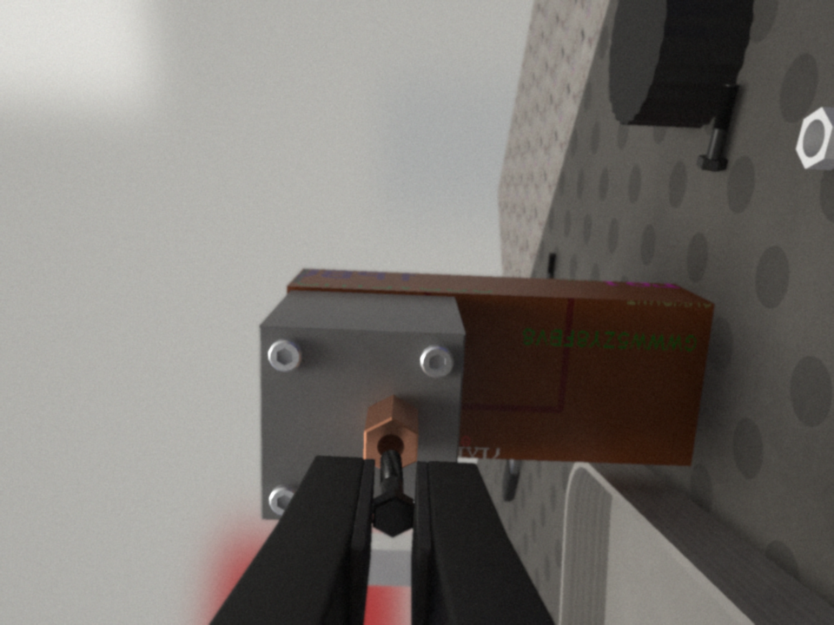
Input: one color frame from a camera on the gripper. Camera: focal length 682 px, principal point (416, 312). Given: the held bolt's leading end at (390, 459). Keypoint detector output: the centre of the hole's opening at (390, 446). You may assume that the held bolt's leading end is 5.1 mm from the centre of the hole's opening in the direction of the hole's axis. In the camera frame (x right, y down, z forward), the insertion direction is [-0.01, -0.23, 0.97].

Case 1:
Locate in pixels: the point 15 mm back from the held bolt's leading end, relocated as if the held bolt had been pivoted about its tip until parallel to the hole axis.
(387, 500)
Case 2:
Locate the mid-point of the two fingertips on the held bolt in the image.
(393, 509)
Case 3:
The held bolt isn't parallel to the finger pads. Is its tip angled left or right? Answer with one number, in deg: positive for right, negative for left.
-3
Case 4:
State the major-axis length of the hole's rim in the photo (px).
27
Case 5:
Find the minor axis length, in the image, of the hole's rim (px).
25
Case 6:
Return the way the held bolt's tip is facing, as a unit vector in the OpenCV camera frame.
[-0.06, -0.23, 0.97]
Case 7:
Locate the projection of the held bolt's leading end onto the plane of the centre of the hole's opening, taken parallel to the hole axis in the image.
(391, 447)
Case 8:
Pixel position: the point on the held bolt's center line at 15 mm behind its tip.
(392, 500)
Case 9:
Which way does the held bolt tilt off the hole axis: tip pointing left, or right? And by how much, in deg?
3° left
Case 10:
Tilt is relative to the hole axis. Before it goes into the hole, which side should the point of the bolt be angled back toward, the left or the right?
It should be angled back toward the right.
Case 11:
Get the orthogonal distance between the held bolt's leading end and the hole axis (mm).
0
